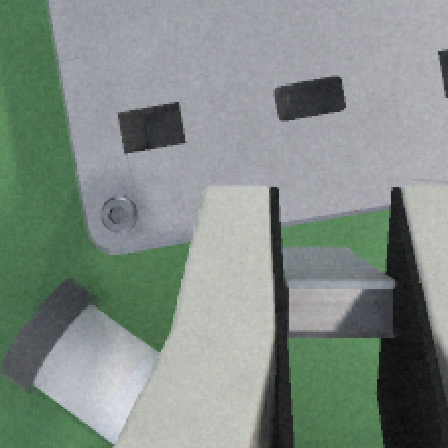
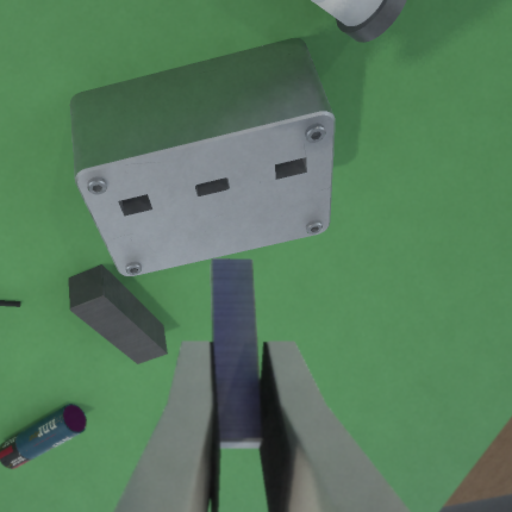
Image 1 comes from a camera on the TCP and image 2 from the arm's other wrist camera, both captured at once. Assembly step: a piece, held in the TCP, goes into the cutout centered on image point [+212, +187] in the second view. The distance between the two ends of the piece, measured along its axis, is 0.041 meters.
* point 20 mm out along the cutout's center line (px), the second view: (224,242)
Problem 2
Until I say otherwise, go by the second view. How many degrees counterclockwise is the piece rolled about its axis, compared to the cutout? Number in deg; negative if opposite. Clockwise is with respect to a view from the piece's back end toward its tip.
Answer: -10
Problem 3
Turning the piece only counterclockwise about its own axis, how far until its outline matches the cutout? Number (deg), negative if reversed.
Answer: 10
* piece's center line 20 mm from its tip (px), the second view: (234,344)
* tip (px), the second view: (231,263)
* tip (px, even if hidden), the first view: (307,268)
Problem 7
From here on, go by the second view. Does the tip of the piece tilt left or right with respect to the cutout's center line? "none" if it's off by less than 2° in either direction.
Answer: right
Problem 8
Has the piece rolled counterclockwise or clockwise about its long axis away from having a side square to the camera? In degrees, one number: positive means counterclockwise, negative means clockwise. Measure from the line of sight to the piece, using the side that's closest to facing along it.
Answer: -5
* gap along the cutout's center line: 41.5 mm
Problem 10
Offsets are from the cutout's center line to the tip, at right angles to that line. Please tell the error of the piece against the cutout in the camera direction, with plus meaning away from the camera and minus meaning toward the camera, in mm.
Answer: -19.7 mm
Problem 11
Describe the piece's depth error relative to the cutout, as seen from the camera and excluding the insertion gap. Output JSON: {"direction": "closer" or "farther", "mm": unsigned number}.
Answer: {"direction": "closer", "mm": 19.7}
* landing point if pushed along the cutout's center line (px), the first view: (333,242)
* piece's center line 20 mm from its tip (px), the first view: (321,285)
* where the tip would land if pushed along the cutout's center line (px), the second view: (201,131)
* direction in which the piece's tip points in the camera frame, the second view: [0.00, -0.88, 0.48]
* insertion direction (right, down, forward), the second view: [-0.14, -0.86, 0.49]
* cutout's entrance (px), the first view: (309,98)
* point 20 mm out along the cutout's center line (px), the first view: (296,92)
